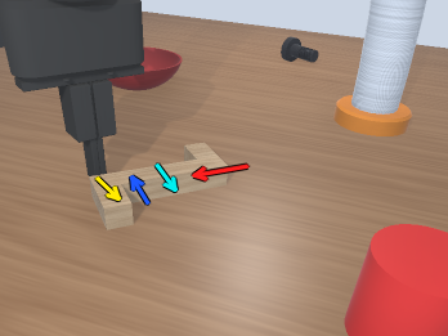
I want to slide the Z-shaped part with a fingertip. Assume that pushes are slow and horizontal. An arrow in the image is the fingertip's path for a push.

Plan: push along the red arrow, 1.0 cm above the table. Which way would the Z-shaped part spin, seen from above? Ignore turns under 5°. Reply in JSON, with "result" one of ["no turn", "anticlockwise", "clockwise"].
{"result": "no turn"}

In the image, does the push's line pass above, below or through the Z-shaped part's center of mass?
Through it

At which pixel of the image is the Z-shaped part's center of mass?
(161, 181)

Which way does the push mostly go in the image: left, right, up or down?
left

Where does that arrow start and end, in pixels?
From (246, 166) to (194, 175)
